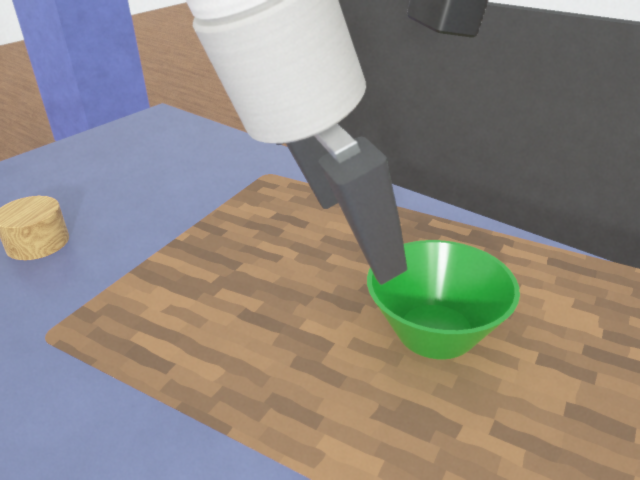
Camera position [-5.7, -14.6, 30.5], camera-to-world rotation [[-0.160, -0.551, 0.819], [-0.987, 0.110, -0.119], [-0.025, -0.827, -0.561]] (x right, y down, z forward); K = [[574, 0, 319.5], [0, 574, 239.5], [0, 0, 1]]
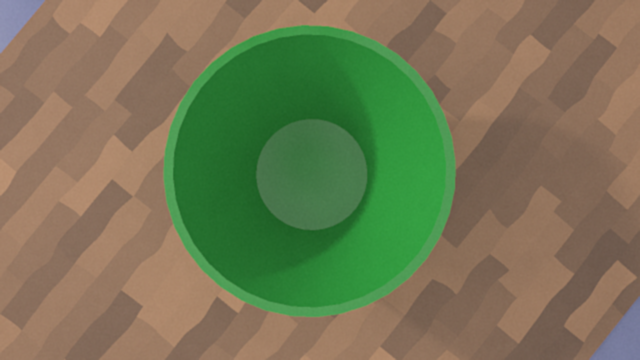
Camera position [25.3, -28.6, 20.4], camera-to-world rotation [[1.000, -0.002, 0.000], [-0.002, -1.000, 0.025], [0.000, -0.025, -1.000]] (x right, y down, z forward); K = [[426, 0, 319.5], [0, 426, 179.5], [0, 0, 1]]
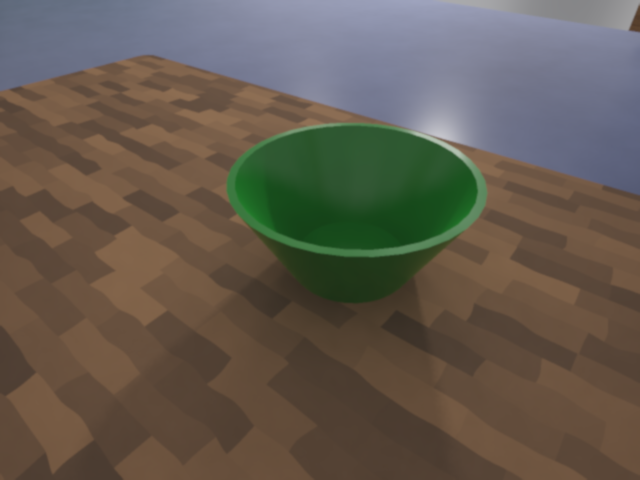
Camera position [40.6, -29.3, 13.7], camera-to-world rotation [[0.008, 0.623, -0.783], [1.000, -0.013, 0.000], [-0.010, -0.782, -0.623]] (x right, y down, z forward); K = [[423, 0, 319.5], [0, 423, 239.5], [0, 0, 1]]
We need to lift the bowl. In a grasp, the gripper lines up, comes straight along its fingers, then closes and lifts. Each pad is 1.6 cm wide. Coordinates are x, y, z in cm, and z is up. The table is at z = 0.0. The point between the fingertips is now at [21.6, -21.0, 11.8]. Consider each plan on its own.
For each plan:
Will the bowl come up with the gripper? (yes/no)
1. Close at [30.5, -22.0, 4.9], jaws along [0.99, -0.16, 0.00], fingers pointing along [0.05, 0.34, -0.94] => no
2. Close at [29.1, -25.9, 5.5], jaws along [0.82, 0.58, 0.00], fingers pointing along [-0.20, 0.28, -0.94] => no
